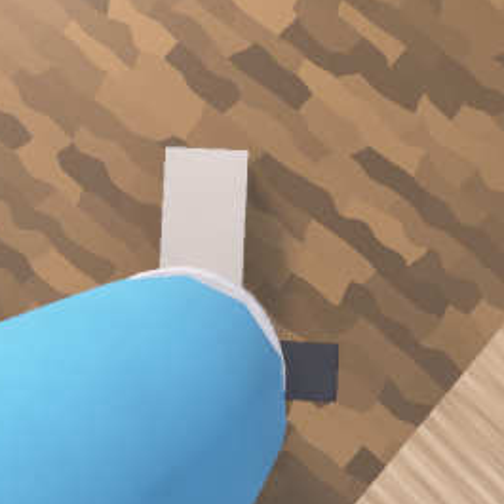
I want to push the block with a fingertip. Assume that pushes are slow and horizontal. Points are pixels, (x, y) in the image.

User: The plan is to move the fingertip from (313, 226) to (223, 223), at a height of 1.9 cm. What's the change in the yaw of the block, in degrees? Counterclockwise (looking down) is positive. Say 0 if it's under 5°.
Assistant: 0

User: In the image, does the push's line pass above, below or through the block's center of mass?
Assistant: Through it

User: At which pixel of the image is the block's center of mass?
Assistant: (205, 220)

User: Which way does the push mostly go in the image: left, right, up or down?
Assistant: left
